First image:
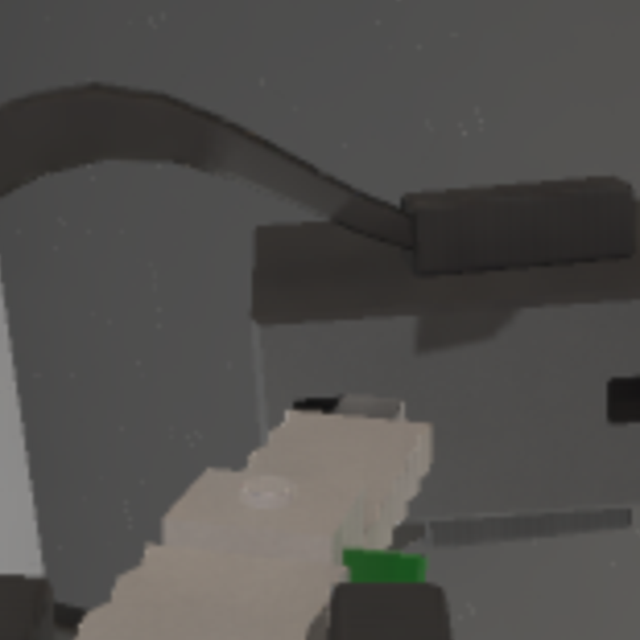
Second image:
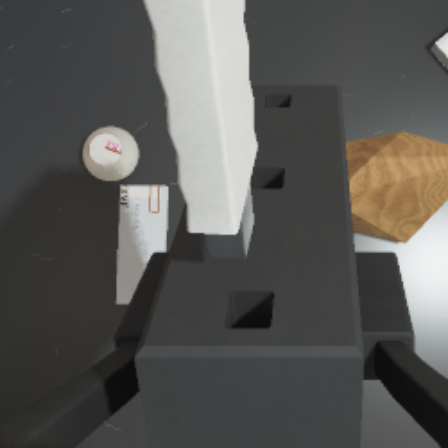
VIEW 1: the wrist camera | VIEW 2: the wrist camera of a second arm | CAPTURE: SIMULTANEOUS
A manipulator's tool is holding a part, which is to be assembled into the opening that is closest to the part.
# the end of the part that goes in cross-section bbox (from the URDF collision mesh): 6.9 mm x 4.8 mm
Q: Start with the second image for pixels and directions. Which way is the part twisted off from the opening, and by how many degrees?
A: Clockwise, 5°
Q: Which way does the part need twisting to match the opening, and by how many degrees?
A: Counterclockwise, 5°
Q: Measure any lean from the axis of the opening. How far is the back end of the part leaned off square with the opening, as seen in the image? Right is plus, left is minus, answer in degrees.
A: -2°
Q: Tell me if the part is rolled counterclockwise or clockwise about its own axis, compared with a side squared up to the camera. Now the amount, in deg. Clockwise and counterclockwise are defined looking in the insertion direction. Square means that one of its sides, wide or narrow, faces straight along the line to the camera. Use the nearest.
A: Clockwise, 15°
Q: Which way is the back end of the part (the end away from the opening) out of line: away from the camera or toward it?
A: Toward it
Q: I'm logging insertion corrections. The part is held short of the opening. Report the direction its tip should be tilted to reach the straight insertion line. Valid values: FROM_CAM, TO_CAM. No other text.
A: TO_CAM
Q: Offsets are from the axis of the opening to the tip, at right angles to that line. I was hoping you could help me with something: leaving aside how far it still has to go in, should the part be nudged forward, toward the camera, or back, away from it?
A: forward
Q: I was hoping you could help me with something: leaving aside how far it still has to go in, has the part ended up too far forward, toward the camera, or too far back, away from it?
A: back
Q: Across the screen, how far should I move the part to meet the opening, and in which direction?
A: 1.7 mm to the right
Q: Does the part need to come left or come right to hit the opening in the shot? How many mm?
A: Right, 1.7 mm
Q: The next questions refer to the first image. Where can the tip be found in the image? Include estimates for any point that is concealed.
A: (374, 416)
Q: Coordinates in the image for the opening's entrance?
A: (327, 421)
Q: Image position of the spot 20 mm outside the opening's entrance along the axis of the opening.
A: (333, 477)
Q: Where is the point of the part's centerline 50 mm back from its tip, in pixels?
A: (258, 588)
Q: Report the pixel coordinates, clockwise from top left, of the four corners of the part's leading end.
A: (345, 393), (405, 398), (404, 439), (344, 433)
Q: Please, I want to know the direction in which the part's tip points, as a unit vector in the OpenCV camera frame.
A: [0.23, -0.36, 0.90]
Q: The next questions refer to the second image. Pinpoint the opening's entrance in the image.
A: (249, 309)
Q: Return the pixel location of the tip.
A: (231, 239)
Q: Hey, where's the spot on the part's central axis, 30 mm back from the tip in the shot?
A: (203, 31)
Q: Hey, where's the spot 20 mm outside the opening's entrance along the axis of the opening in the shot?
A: (241, 167)
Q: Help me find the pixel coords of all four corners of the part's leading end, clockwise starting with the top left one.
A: (218, 219), (254, 221), (246, 260), (208, 258)
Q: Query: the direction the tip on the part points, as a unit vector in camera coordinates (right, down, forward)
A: [0.01, 0.71, 0.71]
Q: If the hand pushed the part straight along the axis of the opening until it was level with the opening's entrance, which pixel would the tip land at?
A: (234, 285)
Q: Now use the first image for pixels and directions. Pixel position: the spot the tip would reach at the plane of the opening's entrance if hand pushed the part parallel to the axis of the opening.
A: (371, 398)
